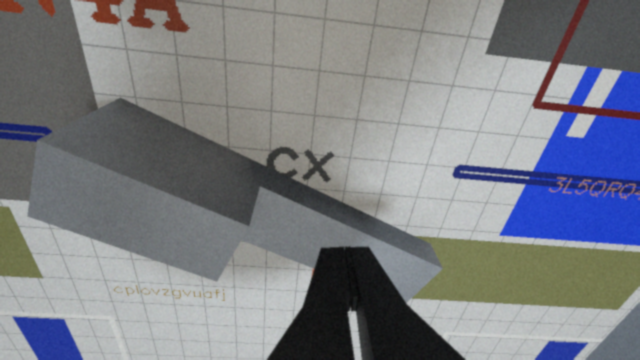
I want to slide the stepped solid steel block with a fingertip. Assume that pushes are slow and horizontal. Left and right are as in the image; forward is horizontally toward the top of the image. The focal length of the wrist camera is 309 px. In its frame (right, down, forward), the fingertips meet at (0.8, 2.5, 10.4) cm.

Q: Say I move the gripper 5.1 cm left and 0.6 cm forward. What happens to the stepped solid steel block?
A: It slides along with almost no turn.

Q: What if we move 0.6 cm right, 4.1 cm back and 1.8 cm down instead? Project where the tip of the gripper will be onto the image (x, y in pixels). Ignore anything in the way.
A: (351, 291)

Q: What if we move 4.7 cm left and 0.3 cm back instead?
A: (205, 262)
